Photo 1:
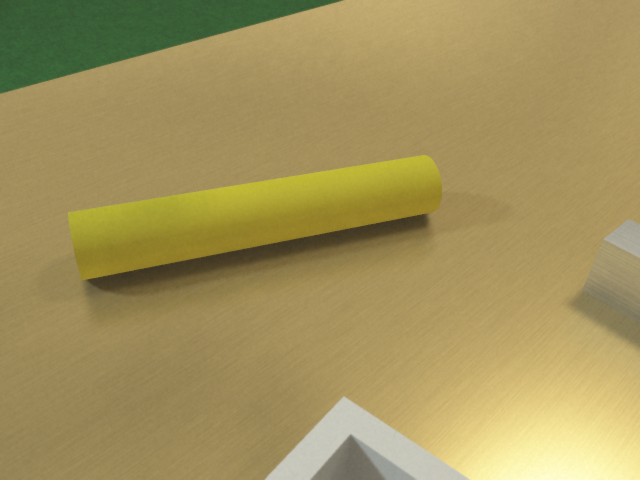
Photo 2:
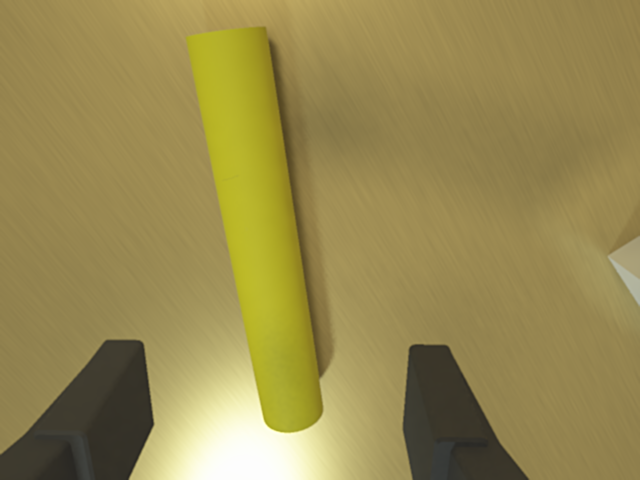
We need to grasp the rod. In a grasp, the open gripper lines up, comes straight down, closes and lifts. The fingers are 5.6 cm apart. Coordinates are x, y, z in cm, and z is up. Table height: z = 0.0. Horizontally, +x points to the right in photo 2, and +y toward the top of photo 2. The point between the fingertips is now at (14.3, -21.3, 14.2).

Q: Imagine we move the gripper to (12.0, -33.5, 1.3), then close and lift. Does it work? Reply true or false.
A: false
